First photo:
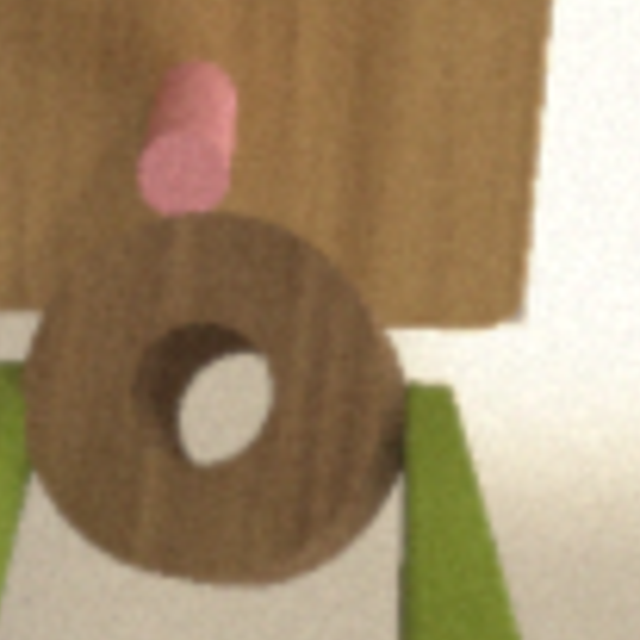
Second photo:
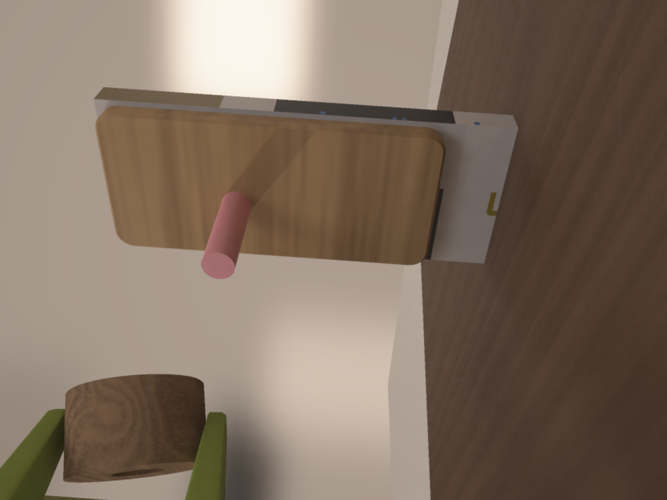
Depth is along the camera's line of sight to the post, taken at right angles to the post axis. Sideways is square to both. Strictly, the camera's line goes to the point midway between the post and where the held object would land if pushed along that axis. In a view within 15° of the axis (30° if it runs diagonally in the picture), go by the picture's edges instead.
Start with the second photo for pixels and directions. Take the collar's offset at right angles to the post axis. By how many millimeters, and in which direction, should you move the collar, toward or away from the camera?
3.3 mm away from the camera
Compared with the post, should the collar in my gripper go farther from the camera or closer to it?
It should go farther from the camera.
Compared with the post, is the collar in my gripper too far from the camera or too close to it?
It's too close to the camera.
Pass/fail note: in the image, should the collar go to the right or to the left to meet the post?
To the right
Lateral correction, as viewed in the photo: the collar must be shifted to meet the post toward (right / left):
Right
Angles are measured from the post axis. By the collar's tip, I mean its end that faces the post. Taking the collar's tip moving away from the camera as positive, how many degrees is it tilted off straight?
-25°
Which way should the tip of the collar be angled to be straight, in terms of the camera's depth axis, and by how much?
Away from the camera, 25°
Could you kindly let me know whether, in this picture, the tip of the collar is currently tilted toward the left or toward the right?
The tip is tilted toward the left.
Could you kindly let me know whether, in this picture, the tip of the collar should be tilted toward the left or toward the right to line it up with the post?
The tip should be tilted toward the right.
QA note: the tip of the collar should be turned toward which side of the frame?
Right
